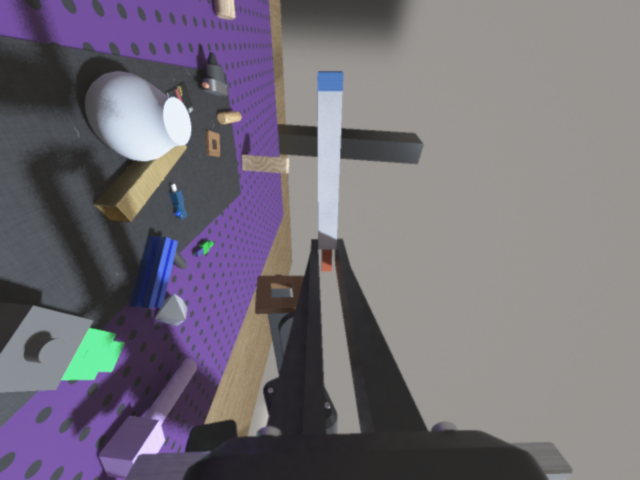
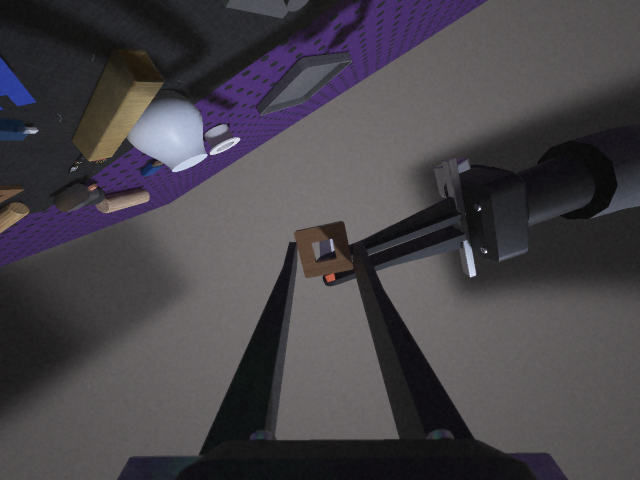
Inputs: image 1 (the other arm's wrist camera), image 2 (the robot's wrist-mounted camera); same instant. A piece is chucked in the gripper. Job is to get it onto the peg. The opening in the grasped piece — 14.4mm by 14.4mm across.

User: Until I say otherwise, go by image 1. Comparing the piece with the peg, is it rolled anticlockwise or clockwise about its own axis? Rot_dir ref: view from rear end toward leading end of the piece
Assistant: Clockwise

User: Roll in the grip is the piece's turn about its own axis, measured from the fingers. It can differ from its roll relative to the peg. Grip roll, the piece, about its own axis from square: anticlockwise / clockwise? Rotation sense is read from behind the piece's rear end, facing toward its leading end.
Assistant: Anticlockwise

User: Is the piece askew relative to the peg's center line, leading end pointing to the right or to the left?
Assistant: Right

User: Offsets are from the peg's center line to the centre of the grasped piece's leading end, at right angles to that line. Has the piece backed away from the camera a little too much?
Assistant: No

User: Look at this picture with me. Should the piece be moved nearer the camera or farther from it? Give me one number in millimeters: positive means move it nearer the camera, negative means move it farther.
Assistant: -4.8 mm
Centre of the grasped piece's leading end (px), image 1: [282, 290]
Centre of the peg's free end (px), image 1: [326, 269]
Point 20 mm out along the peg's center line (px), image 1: [326, 293]
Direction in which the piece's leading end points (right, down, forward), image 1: [0.12, -0.89, -0.44]
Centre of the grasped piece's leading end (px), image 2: [324, 249]
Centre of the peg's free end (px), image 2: [329, 277]
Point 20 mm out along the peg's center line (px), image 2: [331, 292]
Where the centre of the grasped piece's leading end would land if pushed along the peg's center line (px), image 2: [323, 242]
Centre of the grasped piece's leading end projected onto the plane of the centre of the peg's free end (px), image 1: [281, 275]
